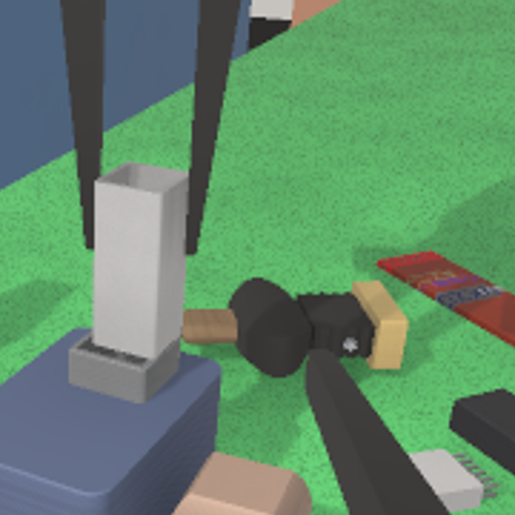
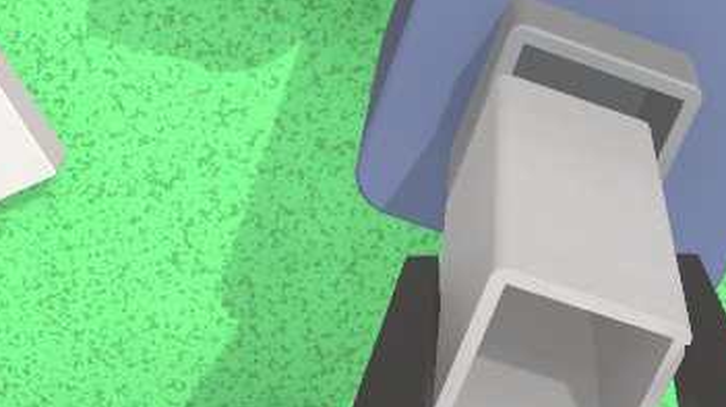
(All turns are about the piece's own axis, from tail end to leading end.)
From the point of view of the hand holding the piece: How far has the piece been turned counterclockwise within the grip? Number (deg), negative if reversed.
-21
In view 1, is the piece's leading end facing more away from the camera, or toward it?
away
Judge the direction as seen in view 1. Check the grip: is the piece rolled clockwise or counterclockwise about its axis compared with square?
clockwise
